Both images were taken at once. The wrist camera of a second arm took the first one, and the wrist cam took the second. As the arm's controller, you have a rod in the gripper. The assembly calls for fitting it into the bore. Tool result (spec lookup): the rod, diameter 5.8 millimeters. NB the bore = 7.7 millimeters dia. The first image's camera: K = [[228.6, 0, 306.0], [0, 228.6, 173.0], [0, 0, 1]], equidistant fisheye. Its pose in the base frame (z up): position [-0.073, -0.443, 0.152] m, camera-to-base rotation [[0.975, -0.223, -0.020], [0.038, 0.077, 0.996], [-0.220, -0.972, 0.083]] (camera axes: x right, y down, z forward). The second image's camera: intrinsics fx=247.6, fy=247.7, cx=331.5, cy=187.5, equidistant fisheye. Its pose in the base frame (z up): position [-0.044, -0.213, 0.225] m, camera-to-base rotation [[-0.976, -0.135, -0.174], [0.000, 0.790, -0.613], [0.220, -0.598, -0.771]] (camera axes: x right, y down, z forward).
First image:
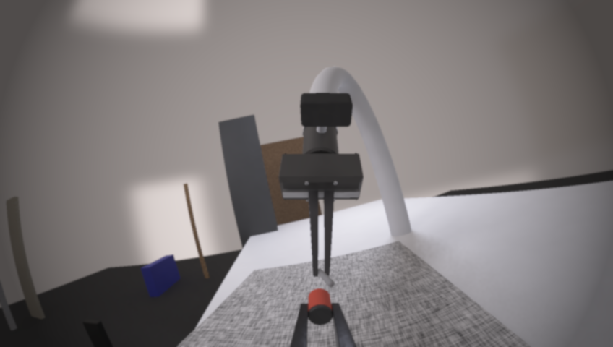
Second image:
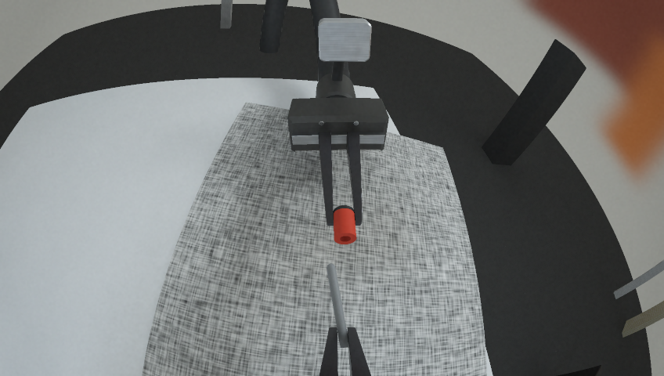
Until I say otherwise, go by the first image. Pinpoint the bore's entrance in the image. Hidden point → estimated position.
(319, 297)
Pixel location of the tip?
(331, 284)
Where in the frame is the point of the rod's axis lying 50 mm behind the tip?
(320, 272)
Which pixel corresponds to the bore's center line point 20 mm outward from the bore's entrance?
(318, 284)
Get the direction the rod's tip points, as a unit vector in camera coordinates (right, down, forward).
[0.13, -0.22, -0.97]
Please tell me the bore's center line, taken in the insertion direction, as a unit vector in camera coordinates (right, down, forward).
[-0.02, 0.01, -1.00]
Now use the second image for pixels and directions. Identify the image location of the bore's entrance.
(345, 238)
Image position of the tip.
(330, 263)
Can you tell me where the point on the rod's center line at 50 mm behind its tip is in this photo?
(343, 339)
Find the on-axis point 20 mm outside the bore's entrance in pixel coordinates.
(346, 264)
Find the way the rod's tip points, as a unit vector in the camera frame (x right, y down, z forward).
[-0.16, -0.86, 0.49]
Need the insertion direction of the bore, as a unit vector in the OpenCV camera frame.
[-0.02, -0.73, 0.68]
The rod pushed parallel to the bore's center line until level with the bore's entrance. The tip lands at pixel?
(329, 238)
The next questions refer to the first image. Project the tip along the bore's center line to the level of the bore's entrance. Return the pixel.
(334, 296)
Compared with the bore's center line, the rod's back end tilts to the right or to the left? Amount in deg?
Left, 9.9 deg
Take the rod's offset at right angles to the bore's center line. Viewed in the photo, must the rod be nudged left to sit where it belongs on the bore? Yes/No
Yes
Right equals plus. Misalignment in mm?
11 mm
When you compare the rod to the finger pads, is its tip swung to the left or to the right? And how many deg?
Right, 10.4 deg
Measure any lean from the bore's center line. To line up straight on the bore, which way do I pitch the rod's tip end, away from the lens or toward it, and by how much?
Away from the lens, 12.3°
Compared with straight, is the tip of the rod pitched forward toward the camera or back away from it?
The tip is pitched forward toward the camera.
